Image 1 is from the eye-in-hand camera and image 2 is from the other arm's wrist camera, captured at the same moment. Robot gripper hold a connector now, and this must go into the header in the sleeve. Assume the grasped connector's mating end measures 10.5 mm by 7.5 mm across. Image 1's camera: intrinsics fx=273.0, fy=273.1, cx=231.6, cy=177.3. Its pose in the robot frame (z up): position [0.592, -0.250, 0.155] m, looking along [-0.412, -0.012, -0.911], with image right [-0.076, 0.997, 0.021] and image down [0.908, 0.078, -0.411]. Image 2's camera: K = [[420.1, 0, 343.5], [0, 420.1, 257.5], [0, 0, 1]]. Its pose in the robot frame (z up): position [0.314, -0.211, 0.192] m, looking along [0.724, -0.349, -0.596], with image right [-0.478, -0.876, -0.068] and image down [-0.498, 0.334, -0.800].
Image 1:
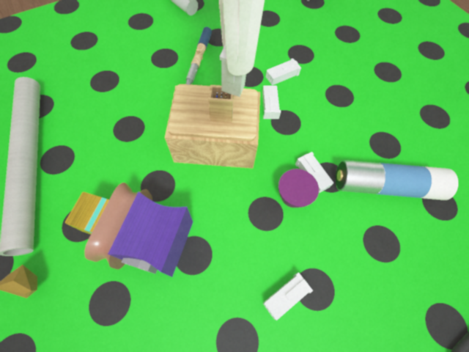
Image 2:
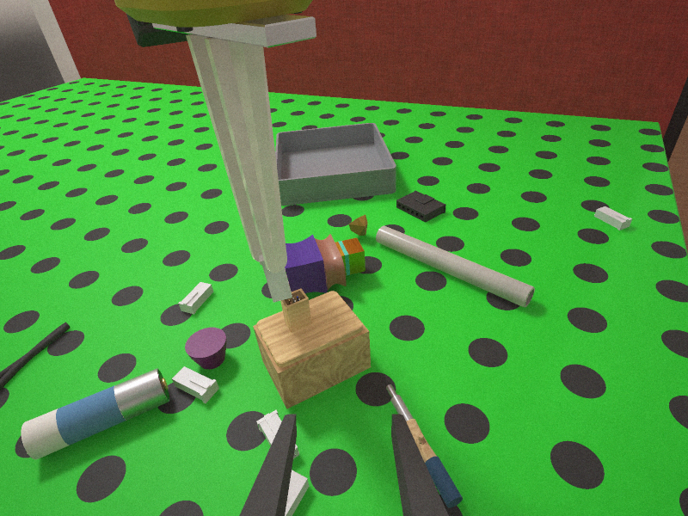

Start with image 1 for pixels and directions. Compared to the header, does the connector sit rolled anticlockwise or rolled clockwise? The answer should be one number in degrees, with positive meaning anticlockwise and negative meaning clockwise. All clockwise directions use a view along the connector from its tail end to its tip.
-15.3
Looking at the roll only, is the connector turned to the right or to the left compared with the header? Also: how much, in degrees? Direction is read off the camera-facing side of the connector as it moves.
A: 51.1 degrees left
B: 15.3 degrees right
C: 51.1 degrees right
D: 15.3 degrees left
D
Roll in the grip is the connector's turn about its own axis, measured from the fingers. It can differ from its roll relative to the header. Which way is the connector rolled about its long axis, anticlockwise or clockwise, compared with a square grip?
clockwise
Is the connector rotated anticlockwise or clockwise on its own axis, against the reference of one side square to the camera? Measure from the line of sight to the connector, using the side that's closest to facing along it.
clockwise
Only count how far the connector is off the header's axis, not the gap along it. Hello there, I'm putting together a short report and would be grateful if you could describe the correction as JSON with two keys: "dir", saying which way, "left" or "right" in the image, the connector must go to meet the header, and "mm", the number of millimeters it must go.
{"dir": "left", "mm": 6.4}
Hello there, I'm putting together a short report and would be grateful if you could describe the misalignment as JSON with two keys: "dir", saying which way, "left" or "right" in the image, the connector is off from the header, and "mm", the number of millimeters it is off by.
{"dir": "right", "mm": 6.4}
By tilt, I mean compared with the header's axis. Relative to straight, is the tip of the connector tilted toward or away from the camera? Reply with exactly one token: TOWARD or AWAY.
AWAY
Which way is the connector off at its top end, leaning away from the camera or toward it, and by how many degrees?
Toward the camera, 8.2°
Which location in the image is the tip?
(233, 88)
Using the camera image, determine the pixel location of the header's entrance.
(221, 93)
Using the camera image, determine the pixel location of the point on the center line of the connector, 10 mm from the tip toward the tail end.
(233, 76)
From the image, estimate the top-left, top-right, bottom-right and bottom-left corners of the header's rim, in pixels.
(212, 86), (231, 88), (230, 99), (210, 97)
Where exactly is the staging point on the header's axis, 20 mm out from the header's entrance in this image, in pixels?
(220, 64)
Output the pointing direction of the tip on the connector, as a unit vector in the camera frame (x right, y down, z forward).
[-0.04, 0.28, 0.96]
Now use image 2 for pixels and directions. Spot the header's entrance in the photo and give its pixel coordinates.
(293, 297)
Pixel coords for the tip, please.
(282, 296)
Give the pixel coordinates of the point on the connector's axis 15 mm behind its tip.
(275, 273)
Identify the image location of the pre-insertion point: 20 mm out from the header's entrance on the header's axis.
(288, 269)
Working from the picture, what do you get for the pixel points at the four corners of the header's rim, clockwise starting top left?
(282, 297), (300, 290), (305, 298), (287, 305)
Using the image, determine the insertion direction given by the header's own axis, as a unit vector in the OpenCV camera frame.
[0.07, 0.80, 0.60]
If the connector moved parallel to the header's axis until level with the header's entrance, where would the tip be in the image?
(283, 302)
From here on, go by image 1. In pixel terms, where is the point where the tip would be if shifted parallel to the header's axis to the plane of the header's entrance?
(232, 93)
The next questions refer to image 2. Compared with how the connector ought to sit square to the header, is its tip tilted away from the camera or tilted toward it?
Toward it
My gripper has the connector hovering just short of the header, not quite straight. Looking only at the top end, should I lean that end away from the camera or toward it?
Toward the camera.
